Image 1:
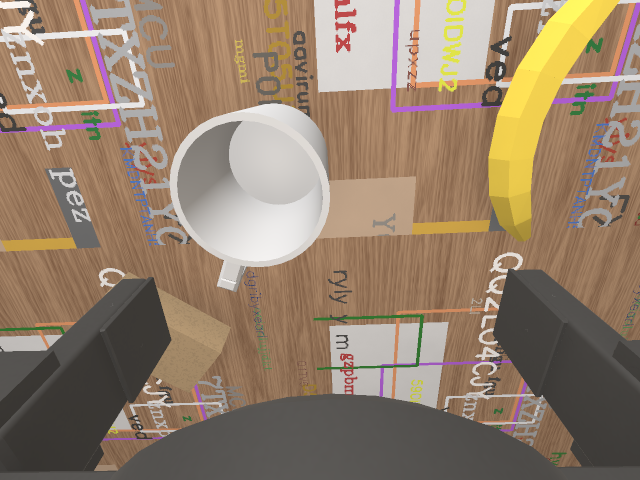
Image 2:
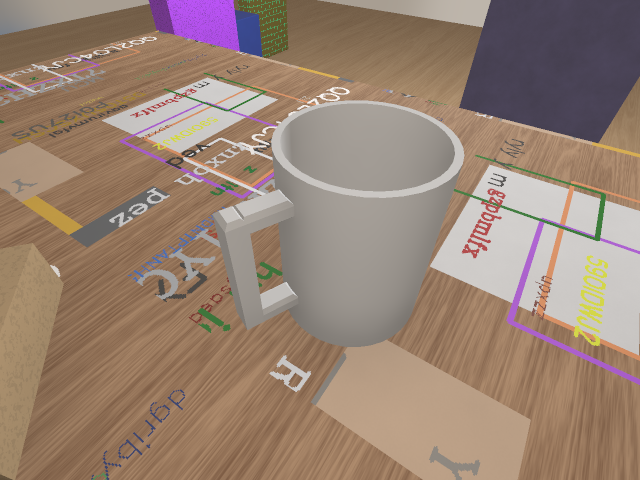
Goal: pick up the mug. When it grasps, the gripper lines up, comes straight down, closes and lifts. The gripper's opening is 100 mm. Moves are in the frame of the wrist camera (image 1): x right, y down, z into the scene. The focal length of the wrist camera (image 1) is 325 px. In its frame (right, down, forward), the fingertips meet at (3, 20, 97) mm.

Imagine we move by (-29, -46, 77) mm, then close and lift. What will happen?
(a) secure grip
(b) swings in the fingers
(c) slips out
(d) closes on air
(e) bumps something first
a

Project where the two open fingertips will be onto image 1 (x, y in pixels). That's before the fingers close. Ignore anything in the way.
(177, 192) and (363, 187)

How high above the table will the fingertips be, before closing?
79 mm
